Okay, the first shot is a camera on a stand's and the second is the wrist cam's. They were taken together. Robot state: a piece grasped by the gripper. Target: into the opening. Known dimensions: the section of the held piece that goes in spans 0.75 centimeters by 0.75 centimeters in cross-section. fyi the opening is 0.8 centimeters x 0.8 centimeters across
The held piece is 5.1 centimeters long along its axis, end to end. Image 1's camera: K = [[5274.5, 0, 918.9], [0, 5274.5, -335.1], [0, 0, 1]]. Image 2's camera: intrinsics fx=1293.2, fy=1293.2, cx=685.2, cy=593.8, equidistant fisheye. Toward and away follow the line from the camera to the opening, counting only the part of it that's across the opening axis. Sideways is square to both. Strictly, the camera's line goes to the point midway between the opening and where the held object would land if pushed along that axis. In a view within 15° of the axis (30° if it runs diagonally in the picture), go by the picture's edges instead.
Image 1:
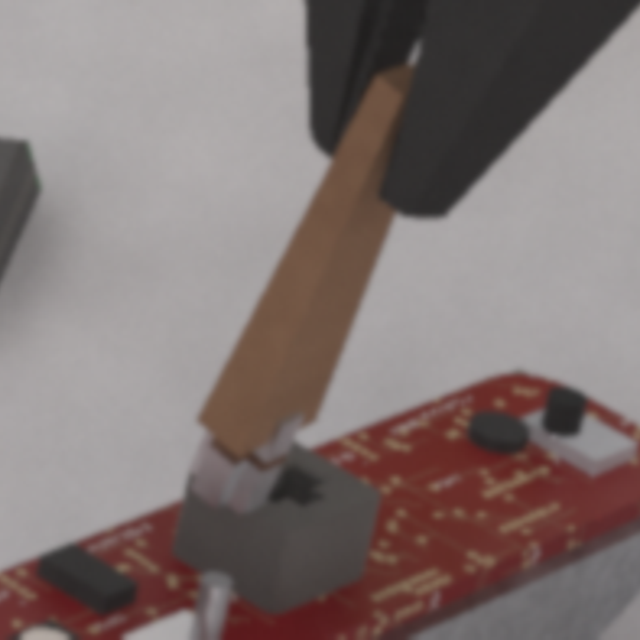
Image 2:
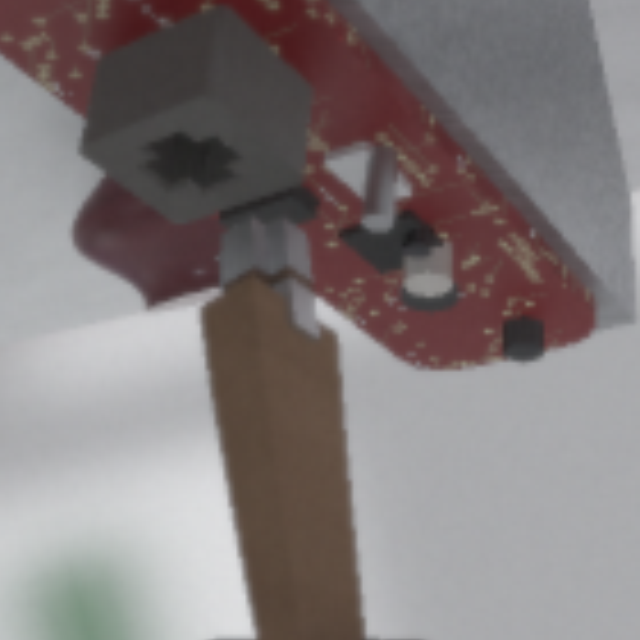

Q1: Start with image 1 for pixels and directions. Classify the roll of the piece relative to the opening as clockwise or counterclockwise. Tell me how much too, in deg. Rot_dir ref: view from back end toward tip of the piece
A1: 3° counterclockwise

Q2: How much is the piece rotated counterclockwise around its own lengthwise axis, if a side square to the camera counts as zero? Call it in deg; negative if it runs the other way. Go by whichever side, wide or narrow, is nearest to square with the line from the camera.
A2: -27

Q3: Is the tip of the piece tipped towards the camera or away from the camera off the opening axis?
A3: Away

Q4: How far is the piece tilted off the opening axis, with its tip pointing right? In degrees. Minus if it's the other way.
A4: -10

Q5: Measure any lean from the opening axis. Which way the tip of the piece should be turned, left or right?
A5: It should be turned to the right.

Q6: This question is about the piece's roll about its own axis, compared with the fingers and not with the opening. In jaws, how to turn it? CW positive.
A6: +22°

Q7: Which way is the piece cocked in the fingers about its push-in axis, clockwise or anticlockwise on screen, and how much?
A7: anticlockwise, 22°

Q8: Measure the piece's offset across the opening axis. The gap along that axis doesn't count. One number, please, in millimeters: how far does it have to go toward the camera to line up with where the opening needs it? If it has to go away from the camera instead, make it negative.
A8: -9 mm
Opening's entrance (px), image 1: x=285, y=481
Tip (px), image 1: x=225, y=488
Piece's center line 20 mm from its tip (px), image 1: x=296, y=332
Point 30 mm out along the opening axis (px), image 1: x=344, y=218
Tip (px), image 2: x=261, y=242
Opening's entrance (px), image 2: x=191, y=164
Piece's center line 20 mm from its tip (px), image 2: x=283, y=433
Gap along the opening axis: 2 mm
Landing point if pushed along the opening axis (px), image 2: x=264, y=218
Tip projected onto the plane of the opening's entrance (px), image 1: x=220, y=510

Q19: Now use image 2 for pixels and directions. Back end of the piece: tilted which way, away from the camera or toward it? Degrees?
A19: Toward the camera, 8°

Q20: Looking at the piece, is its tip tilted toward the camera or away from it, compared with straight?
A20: away
